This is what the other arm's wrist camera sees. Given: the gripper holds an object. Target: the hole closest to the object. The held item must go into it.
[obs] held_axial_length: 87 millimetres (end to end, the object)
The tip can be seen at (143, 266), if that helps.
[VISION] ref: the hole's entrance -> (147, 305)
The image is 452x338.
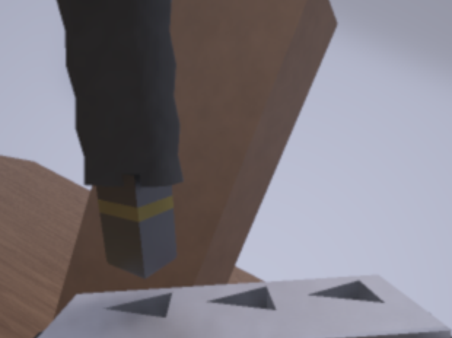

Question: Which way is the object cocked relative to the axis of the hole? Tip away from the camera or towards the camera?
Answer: Away
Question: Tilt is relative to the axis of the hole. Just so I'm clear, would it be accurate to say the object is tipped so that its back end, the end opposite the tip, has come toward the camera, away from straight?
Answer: Yes
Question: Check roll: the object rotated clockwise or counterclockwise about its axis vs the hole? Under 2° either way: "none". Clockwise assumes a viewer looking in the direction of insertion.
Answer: Clockwise
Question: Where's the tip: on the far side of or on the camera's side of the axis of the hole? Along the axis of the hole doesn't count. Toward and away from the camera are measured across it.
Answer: Far side
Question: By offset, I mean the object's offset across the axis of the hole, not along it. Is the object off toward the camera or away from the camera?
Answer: away from the camera
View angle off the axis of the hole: 71.4°
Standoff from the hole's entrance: 9.8 mm
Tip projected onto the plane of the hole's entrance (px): (147, 298)
